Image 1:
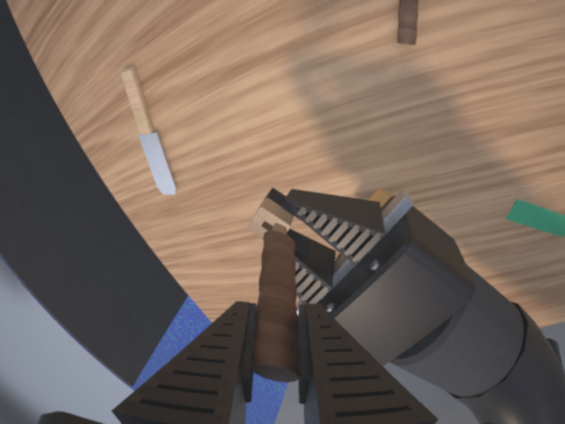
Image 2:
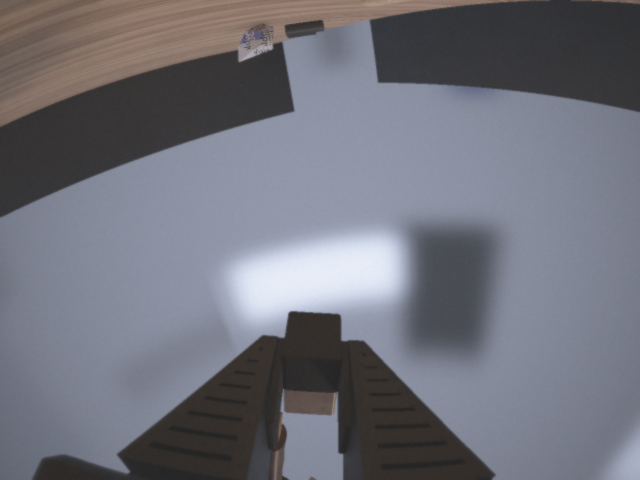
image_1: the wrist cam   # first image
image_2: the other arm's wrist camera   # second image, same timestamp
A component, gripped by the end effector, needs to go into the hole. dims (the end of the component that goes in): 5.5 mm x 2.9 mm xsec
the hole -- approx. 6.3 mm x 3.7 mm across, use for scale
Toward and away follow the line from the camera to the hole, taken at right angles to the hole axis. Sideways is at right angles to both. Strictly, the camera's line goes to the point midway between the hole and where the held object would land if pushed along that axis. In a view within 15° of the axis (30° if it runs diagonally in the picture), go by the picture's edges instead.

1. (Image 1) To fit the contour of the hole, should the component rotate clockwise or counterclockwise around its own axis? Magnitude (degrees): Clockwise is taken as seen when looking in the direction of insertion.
Clockwise, 4°
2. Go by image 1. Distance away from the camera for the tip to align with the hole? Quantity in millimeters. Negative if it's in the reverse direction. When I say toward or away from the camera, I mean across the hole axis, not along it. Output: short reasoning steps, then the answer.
Image 1: tip at [279, 227], hole at [268, 227]
Image 2: tip at [277, 417], hole at [310, 391]
Let g be the gap along the axis, d the offset away from image 1's camera, and s the offset to the right in image 1
s ≈ 4.6 mm
In image 1 it looks -2.0 mm out along the axis: 0.53 g + 0.85 d - 0.02 s = -2.0
In image 2 it looks -9.8 mm across the axis (right is positive): 0.98 d - 0.18 s = -9.8
Solving: g = 11.1 mm, d = -9.2 mm
=> 9.2
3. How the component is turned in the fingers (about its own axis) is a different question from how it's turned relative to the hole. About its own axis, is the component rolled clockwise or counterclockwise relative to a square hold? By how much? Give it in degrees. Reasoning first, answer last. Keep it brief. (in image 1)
Across its tip, its midline runs from [273, 224] to [285, 229]
Square in the fingers, that would run from [273, 227] to [286, 227]
So it's rolled about 26° clockwise
=> Clockwise, 26°
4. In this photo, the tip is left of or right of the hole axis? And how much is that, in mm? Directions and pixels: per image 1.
Right, 4.6 mm
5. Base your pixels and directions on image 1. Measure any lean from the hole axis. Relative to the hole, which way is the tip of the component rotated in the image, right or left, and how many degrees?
Left, 11 degrees
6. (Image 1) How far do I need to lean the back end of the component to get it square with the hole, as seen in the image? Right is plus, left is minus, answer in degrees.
-11°
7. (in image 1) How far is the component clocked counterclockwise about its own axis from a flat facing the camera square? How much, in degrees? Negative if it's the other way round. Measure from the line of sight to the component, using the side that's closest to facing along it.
-26
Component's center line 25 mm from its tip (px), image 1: [278, 264]
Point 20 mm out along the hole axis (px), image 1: [256, 250]
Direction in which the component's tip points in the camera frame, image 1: [0.01, -0.48, 0.88]
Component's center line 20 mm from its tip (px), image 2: [274, 454]
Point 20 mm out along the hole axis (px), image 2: [308, 426]
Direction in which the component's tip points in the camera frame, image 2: [0.12, -0.94, -0.32]
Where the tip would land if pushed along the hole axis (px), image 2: [275, 396]
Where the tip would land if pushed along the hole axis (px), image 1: [284, 215]
